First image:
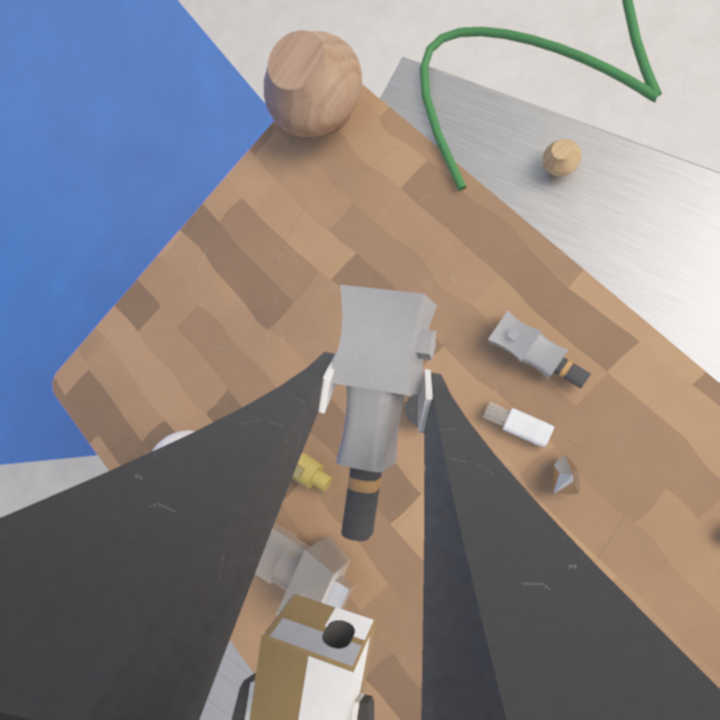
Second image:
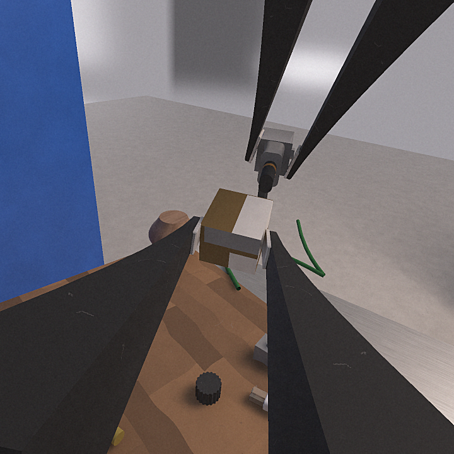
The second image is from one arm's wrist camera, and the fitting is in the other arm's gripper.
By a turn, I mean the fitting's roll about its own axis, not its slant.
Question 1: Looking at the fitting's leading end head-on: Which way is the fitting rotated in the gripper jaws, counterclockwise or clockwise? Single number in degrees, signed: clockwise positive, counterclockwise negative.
-13.6
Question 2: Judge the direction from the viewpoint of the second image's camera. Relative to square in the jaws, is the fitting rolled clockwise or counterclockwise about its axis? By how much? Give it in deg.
counterclockwise, 13.6°
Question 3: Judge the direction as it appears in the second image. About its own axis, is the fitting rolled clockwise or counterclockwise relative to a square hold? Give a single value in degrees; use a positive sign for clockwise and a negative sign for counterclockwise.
-13.6
